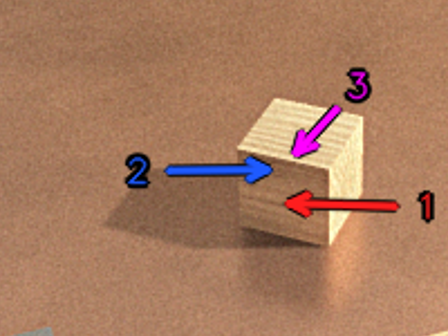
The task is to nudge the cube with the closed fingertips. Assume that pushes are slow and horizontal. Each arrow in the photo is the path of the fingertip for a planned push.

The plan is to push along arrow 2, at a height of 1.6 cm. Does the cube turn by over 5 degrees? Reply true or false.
false

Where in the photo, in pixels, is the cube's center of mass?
(301, 171)
